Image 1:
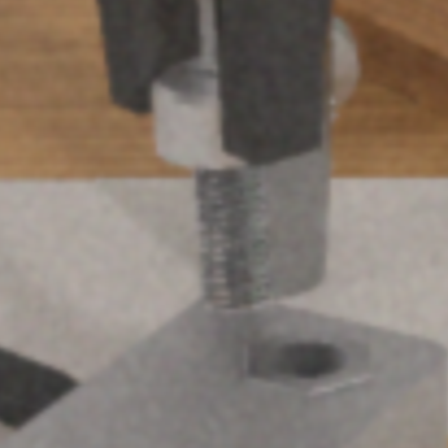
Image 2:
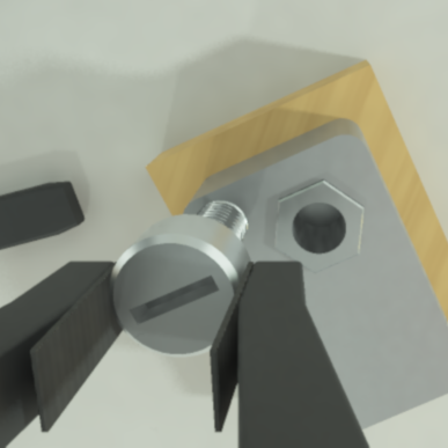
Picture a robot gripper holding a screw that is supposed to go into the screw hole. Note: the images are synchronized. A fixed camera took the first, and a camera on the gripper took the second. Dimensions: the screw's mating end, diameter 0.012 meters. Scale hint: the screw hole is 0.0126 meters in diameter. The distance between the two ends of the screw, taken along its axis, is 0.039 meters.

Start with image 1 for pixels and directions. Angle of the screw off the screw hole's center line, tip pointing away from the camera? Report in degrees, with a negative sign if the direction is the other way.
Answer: -3

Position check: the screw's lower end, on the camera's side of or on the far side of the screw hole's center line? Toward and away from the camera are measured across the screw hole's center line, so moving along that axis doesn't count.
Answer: far side

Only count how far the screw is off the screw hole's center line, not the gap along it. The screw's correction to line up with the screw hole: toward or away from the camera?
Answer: Toward

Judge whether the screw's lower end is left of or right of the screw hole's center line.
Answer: left

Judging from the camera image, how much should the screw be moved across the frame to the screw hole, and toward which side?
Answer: 11 mm toward the right
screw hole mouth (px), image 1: (307, 359)
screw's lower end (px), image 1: (237, 300)
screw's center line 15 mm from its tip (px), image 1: (231, 214)
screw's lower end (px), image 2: (222, 224)
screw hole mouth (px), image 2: (319, 228)
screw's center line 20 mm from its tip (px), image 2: (200, 258)
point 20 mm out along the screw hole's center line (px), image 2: (318, 261)
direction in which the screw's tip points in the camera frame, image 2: [0.00, -0.25, 0.97]
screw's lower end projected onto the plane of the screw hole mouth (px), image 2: (223, 222)
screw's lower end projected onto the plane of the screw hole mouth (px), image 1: (237, 307)
